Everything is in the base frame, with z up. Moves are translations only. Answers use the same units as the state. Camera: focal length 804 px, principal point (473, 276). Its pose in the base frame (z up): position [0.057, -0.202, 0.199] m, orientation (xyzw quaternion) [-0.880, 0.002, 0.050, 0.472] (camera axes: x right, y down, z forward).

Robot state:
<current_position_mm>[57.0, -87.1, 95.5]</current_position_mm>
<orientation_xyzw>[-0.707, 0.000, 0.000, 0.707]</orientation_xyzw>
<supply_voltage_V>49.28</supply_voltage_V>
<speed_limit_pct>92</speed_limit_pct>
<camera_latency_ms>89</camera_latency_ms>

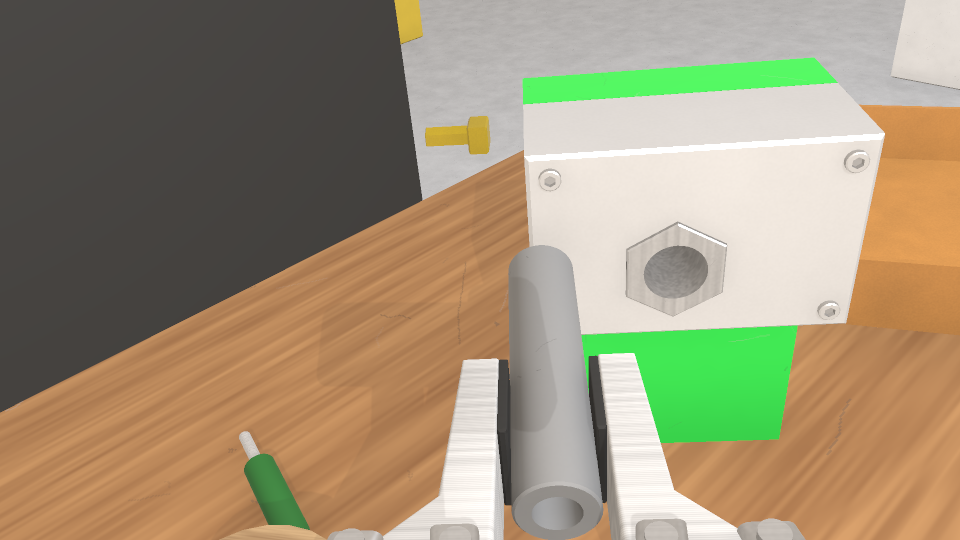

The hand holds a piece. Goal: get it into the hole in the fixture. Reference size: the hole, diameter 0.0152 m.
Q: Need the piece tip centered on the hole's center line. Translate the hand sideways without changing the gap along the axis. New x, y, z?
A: [89.1, -87.1, 87.5]
